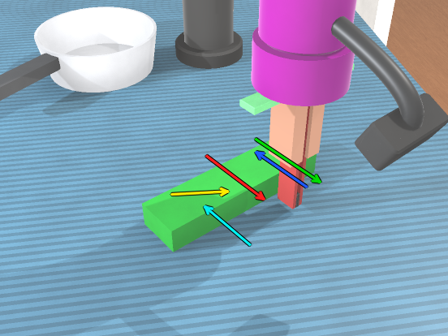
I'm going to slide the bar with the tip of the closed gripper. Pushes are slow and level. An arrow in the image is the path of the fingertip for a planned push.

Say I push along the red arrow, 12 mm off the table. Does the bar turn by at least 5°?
Yes.
